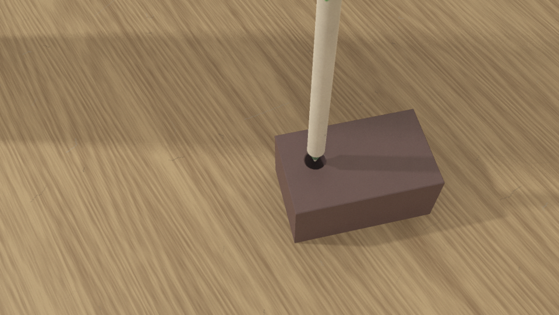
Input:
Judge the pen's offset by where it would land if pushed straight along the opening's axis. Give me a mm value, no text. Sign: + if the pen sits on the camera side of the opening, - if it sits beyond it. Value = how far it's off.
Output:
1.0
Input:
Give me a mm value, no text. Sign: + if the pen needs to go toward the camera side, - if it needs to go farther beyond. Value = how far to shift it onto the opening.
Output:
-1.0
